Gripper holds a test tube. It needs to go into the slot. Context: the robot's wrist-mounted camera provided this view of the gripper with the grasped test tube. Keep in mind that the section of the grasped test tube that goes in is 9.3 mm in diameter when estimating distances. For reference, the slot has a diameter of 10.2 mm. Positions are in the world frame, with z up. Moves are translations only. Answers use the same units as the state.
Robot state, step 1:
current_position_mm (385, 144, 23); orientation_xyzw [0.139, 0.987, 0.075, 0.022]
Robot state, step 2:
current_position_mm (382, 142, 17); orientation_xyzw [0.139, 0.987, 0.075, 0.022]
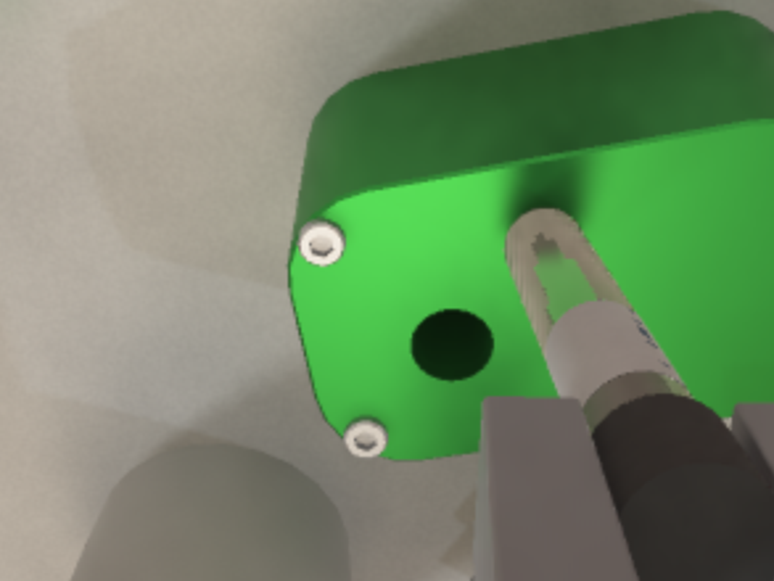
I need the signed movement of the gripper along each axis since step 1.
(-3, -2, -6)
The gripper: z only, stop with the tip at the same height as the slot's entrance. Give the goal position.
(382, 142, 15)
